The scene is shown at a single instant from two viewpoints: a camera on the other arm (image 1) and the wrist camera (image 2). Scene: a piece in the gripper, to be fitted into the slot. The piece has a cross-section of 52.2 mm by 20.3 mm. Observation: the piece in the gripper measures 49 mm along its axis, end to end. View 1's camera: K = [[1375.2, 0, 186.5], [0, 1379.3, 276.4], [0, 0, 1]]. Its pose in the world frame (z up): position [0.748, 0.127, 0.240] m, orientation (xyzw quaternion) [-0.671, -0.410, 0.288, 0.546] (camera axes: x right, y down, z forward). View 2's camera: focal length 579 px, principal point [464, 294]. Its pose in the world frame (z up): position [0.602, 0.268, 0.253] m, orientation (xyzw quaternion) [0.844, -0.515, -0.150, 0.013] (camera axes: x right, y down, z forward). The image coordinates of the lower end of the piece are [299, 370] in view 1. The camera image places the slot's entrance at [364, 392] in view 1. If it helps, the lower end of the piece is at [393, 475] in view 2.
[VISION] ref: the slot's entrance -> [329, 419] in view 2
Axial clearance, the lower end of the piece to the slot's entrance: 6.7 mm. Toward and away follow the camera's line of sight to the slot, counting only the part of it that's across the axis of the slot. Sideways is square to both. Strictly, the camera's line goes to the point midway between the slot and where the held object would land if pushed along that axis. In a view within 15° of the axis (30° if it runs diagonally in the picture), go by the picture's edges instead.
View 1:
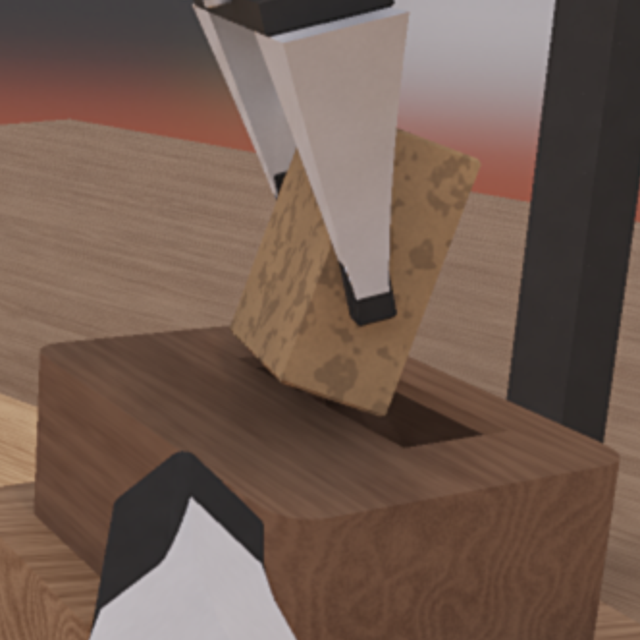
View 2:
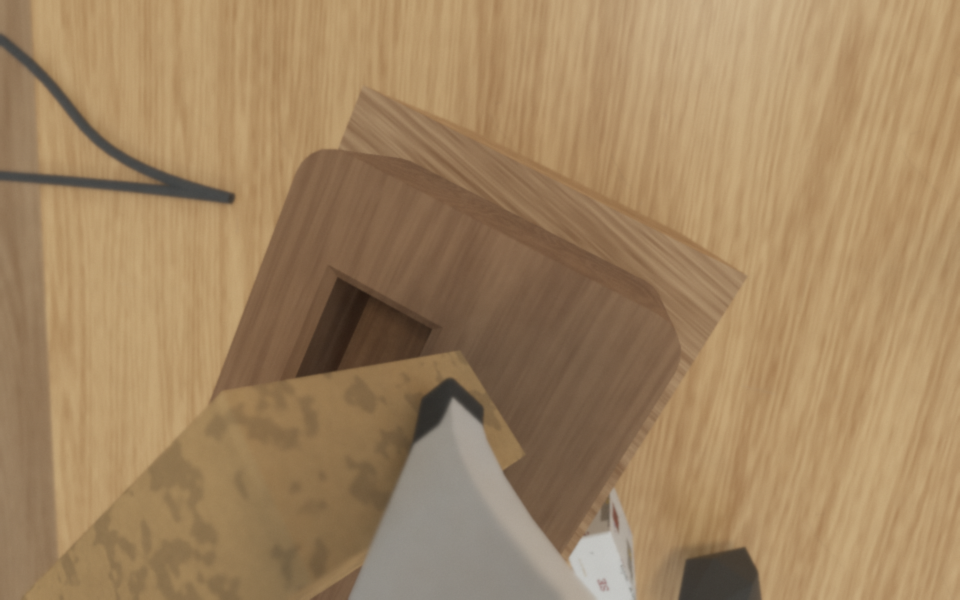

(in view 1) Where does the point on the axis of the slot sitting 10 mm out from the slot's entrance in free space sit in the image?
[369, 345]
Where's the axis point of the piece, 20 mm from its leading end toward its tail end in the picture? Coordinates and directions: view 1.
[335, 274]
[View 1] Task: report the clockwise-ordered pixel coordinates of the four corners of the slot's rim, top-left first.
[250, 359], [330, 350], [493, 428], [405, 443]
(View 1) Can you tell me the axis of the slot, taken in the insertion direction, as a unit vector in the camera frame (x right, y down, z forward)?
[-0.06, 0.97, 0.24]
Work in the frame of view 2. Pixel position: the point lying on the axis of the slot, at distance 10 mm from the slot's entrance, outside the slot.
[303, 439]
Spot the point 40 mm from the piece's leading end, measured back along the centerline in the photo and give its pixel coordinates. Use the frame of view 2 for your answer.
[200, 562]
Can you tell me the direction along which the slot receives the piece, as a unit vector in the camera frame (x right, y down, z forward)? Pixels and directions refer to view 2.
[0.24, -0.18, 0.95]
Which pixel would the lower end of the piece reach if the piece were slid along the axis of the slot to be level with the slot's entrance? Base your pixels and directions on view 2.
[405, 459]
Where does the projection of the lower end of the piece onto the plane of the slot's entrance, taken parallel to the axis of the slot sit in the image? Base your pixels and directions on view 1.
[296, 403]
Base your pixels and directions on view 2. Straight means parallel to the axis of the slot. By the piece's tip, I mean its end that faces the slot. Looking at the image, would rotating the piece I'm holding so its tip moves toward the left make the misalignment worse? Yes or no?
No
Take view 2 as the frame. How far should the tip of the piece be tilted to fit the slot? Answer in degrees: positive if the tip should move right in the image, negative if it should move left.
-18°
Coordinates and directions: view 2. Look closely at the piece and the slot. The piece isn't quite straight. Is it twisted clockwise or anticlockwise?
clockwise
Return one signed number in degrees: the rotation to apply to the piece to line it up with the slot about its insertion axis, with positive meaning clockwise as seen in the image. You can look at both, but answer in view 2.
-23
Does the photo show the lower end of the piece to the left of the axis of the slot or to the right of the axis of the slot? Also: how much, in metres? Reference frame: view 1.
left, 0.0132 m
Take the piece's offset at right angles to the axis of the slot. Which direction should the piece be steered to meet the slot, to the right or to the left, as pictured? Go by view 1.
It should be steered to the right.
